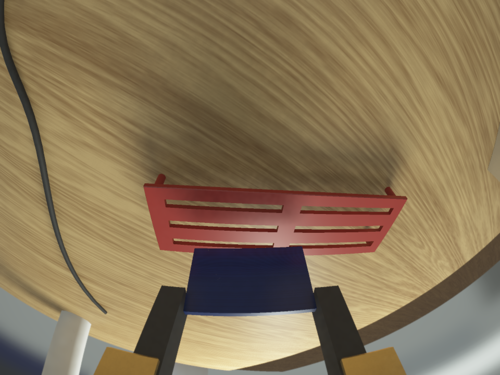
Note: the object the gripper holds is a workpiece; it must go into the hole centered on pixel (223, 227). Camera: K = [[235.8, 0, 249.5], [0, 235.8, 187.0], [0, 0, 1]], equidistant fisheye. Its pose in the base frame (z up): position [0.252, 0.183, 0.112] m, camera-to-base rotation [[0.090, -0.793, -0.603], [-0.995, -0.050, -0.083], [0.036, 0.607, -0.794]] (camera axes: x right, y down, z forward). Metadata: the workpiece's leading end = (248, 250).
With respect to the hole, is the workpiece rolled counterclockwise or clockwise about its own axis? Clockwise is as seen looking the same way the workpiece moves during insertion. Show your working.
Across its leading end, its midline runs from (195, 249) to (301, 248)
Matched to the hole, that would run from (194, 246) to (300, 251)
So it's rolled about 5° counterclockwise
Answer: counterclockwise
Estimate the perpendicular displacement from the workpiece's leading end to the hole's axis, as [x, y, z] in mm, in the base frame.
[8.0, 15.3, 0.0]
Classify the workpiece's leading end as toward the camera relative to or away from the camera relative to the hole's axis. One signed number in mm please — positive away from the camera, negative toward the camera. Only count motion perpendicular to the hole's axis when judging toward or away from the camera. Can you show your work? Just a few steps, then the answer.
Leading end at (248, 250), hole at (223, 227)
Gap along the axis ≈ 10.2 mm
Pushed straight in, it lands at (247, 237)
Its miss has a component of 9.5 px away from the camera
Scale that way ≈ 1.1 px/mm
Offset = 9.5 / 1.1 = 8.6 mm
Answer: 8.6
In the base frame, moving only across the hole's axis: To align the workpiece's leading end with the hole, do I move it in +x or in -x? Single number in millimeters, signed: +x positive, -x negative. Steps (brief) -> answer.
Move right ≈ -15.0 mm, along [0.04, -1.00, 0.00]
Move away from the camera ≈ -8.7 mm, along [-1.00, -0.04, 0.00]
x: -15.0 × 0.04 + -8.7 × -1.0 = 8.1 mm
Answer: 8.1
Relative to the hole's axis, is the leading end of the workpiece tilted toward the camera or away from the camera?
away
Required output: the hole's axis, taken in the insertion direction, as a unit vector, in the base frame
[0.00, 0.00, -1.00]
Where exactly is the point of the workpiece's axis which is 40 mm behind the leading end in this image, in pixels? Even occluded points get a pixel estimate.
(250, 310)
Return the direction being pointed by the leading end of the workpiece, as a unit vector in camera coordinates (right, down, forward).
[-0.02, -0.54, 0.84]
